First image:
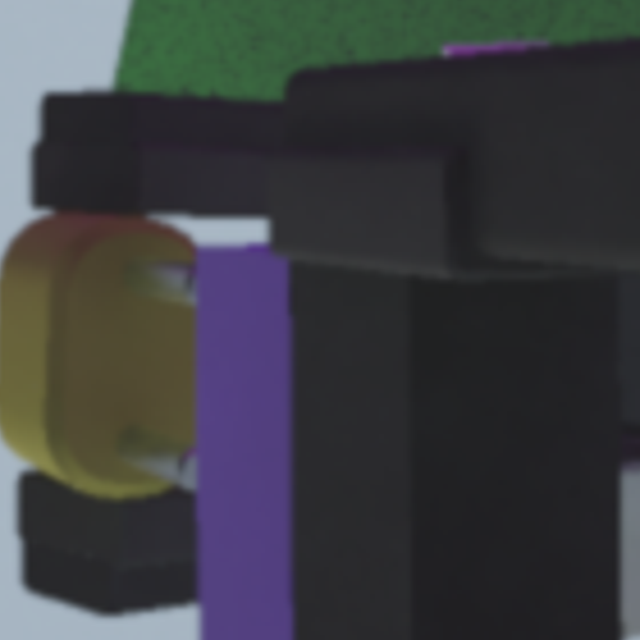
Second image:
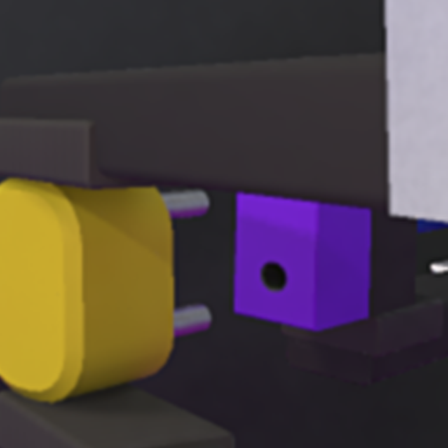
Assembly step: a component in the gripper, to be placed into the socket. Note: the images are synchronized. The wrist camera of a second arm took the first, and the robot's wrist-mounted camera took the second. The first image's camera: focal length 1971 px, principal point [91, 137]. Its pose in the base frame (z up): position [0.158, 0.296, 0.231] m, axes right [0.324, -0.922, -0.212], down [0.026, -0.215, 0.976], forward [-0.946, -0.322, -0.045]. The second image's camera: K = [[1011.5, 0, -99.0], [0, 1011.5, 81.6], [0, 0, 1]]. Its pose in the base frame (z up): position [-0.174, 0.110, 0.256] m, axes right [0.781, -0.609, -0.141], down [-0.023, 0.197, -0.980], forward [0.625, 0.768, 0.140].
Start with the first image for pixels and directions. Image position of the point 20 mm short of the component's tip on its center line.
[131, 357]
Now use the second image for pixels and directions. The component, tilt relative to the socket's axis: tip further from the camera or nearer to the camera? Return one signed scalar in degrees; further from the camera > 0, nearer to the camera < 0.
-1
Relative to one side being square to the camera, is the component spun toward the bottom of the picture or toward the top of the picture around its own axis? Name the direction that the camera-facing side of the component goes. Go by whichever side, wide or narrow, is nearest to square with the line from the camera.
down
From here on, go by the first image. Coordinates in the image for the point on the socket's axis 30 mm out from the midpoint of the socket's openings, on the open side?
[160, 404]
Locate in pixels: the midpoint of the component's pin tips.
[202, 377]
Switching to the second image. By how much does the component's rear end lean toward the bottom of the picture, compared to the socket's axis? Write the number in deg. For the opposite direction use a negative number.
0
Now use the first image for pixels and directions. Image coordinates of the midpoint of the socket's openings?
[284, 445]
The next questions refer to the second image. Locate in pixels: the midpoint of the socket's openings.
[274, 226]
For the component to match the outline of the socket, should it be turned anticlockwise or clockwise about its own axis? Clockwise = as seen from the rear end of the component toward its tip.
clockwise
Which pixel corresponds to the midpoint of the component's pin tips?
[200, 259]
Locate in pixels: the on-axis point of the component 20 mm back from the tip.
[120, 272]
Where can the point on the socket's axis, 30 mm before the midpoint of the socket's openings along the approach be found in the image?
[176, 240]
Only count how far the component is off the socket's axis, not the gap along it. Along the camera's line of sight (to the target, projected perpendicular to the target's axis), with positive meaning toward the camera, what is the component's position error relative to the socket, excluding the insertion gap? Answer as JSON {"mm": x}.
{"mm": 3.5}
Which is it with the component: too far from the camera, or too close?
Too close to the camera, 3.5 mm.
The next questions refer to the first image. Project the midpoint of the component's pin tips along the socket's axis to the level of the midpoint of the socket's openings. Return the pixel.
[328, 413]
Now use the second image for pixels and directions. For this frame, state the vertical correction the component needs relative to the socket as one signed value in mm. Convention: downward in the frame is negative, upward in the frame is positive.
+3.7 mm
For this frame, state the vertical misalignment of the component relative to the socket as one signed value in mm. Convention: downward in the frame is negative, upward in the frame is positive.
-3.7 mm
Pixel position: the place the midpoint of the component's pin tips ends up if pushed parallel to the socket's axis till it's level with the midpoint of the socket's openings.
[296, 243]
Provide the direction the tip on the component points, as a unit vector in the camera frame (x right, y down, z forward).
[0.80, 0.00, 0.60]
